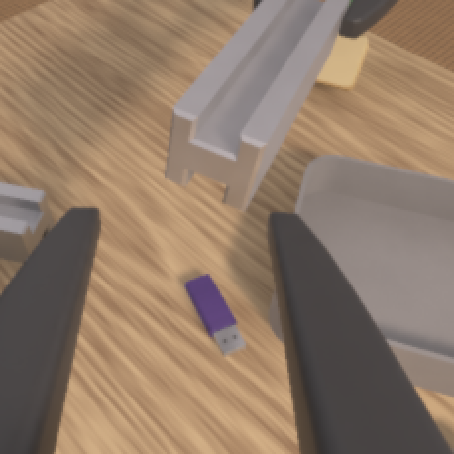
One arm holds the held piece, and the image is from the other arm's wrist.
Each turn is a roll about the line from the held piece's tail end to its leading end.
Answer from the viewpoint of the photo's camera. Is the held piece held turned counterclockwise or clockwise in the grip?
clockwise
